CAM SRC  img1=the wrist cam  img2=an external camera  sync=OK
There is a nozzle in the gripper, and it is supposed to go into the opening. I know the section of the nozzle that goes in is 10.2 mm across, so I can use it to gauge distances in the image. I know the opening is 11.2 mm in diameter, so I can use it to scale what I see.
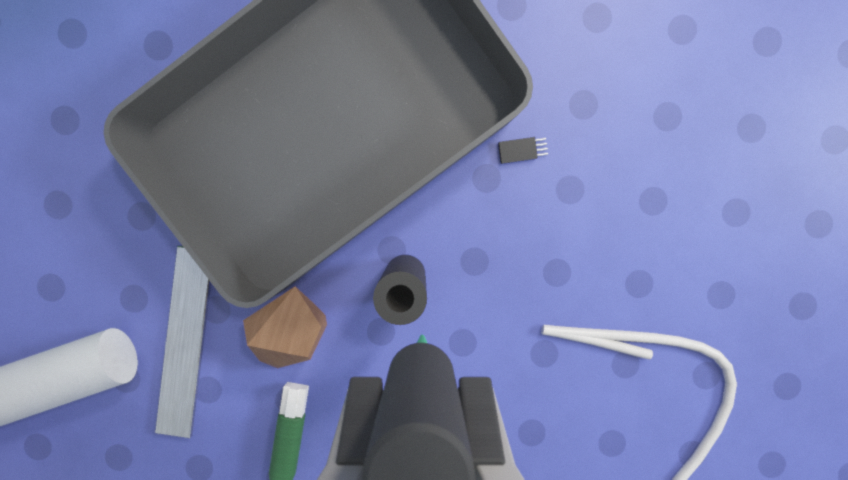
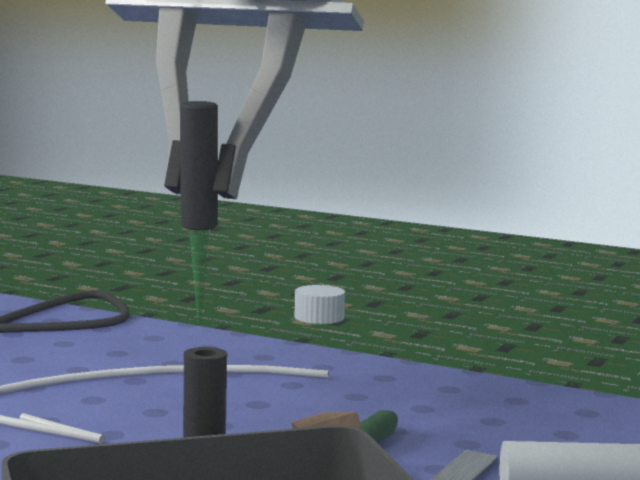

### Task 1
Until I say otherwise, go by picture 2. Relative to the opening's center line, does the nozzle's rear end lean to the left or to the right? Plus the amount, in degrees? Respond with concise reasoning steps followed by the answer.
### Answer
Tip at (199, 321)
50 mm back along its center line: (199, 225)
If it were straight, that would be at (200, 224)
The difference has a component of 1.5 px to the left
At about 2.04 px/mm, that's 1.5 / 2.04 = 0.7 mm
Its rear end leans asin(0.7 / 50) = 1° that way, so its tip points to the right
So: left, 1 deg
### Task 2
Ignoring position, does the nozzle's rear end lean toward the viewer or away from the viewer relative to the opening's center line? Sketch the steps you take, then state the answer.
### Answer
If it were straight, the nozzle would be seen about 75° from end-on
It's seen about 72° from end-on
Its rear end leans 75 - 72 = 3° toward the viewer, so its tip points away from the viewer
So: toward
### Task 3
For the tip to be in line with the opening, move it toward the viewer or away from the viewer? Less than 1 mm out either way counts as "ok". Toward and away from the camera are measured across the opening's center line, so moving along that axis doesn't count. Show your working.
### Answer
Tip at (199, 321), opening at (205, 352)
Gap along the axis ≈ 11.8 mm
Pushed straight in, it lands at (199, 344)
Its miss has a component of 8.3 px away from the viewer
Scale that way ≈ 0.56 px/mm
Offset = 8.3 / 0.56 = 14.8 mm
So: toward
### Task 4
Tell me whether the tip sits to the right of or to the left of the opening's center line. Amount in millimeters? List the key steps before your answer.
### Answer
Tip at (199, 321), opening at (205, 352)
Gap along the axis ≈ 11.8 mm
Pushed straight in, it lands at (199, 344)
Its miss has a component of 6.1 px to the left
Scale that way ≈ 2.02 px/mm
Offset = 6.1 / 2.02 = 3.0 mm
So: left, 3.0 mm
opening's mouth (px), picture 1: (400, 298)
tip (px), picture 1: (422, 337)
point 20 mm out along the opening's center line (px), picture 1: (397, 309)
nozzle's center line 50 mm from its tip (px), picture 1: (421, 374)
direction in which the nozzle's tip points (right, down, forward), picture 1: [0.01, -0.02, 1.00]
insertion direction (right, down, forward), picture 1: [0.00, -0.07, 1.00]
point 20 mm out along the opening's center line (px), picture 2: (206, 313)
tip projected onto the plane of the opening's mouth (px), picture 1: (422, 329)
